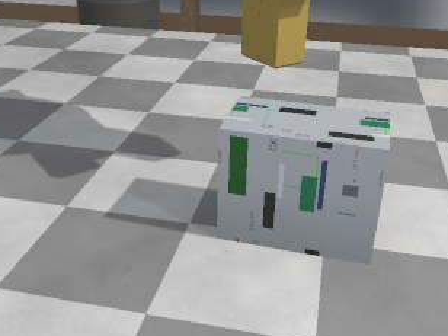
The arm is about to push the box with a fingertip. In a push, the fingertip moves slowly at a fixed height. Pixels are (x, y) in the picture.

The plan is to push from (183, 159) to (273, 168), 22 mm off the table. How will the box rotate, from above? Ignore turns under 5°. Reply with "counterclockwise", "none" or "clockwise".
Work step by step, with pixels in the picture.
In the picture, it goes mostly right.
The center of mass is at (302, 176). Projected to the push's height, it's at (301, 183).
The push's line passes above the center of mass.
Pushing right, above the center of mass, turns it clockwise.
Answer: clockwise
